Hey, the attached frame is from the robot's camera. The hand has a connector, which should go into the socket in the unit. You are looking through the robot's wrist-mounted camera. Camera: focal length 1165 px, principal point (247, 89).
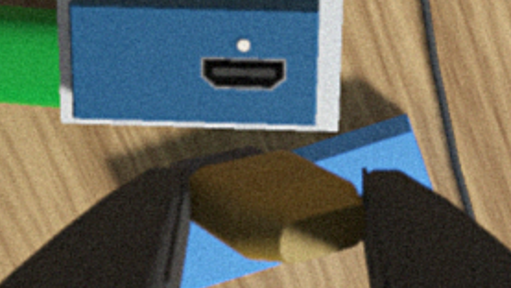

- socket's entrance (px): (243, 73)
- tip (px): (210, 167)
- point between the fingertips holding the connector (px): (275, 196)
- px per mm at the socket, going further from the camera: 5.3
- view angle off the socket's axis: 17°
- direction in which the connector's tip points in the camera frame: [-0.53, -0.23, 0.82]
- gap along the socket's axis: 40.2 mm
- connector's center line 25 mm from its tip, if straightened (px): (194, 239)
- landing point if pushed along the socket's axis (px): (229, 86)

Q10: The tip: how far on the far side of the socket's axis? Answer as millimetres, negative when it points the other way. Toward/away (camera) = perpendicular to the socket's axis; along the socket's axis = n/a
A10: 2.9

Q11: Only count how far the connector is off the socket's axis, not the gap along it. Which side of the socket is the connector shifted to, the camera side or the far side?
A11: The far side, 2.9 mm.

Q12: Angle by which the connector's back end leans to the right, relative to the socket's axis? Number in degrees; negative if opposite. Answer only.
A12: 34

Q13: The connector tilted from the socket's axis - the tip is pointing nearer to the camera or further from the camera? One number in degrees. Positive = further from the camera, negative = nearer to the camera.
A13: 10

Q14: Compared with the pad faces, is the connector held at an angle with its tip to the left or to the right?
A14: left
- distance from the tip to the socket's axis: 3.6 mm
